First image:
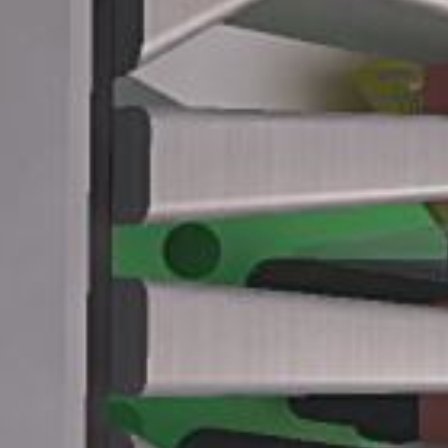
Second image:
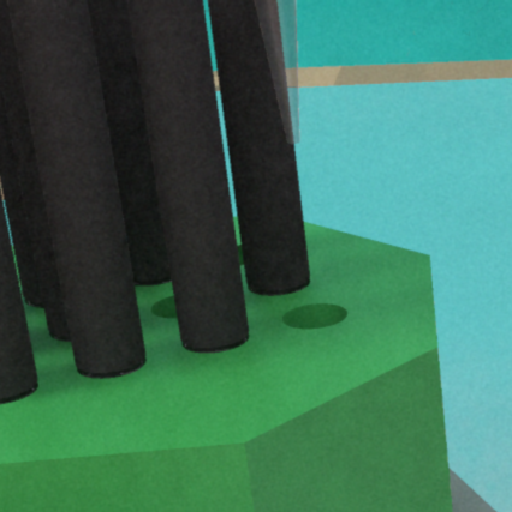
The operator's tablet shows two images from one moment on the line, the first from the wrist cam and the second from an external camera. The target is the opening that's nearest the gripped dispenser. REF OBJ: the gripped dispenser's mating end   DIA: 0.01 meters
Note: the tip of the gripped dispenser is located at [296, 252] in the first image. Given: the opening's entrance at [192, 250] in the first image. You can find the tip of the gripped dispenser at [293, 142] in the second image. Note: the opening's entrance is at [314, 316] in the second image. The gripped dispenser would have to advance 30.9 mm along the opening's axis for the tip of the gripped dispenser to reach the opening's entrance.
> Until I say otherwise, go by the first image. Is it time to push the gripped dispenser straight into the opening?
Yes. It's lined up and straight, so guide it straight in.
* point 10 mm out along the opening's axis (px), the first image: [224, 251]
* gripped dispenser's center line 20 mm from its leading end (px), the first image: [375, 253]
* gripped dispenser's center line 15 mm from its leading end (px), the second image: [282, 52]
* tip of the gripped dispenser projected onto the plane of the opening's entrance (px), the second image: [314, 315]
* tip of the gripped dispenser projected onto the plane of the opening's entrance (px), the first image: [191, 251]
